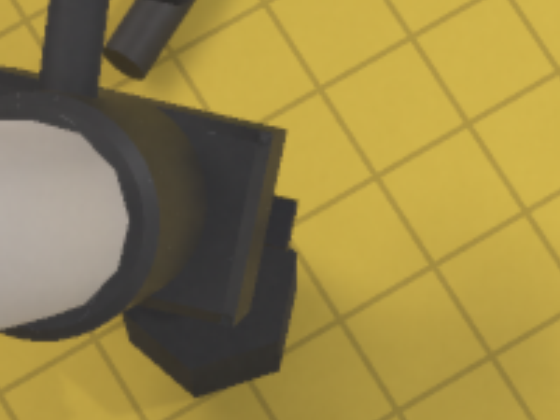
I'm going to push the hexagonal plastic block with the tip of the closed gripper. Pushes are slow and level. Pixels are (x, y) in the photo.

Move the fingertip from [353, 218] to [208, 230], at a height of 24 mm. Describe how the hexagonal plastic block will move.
It slides, and turns counterclockwise by about 35° (seen from above).
